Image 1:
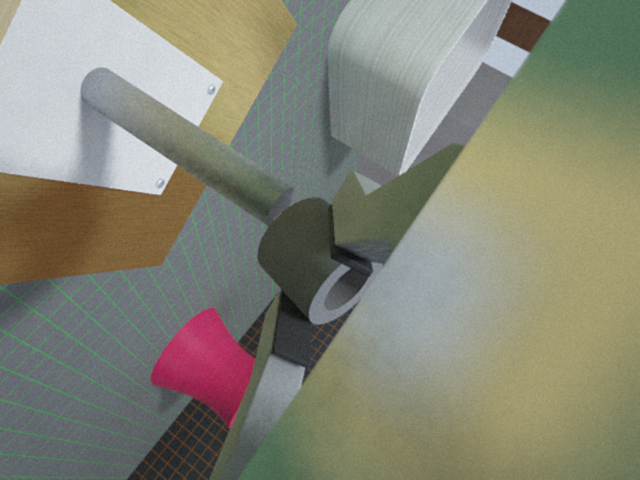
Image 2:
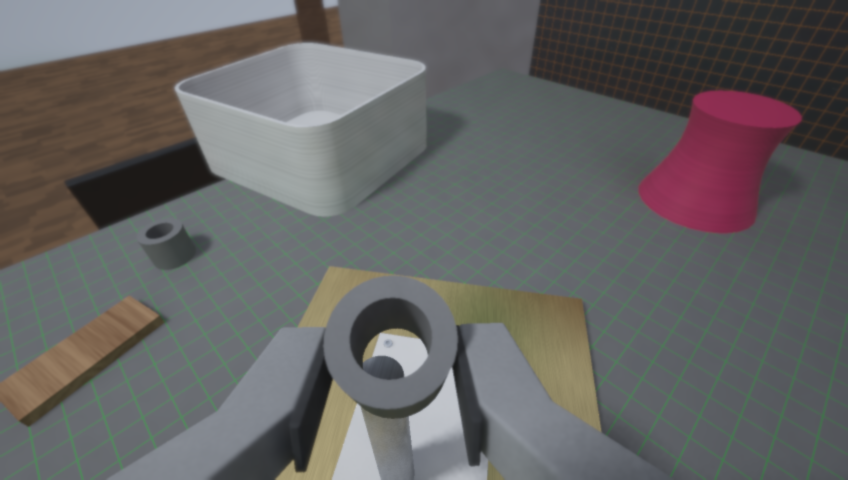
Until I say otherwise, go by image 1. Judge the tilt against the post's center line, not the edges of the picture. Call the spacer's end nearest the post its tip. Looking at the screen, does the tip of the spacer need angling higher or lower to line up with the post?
Lower
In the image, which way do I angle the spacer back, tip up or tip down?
Tip down
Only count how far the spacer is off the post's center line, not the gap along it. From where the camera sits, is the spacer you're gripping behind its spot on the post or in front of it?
Behind
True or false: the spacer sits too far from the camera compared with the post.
True
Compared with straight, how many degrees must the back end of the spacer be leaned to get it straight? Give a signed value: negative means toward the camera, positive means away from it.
+17.5°
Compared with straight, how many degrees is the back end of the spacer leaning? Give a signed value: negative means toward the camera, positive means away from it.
-17.5°
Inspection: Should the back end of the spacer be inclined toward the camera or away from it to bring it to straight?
The back end should be inclined 17.5° away from the camera.
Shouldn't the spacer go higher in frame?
Yes
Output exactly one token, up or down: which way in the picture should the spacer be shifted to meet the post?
up
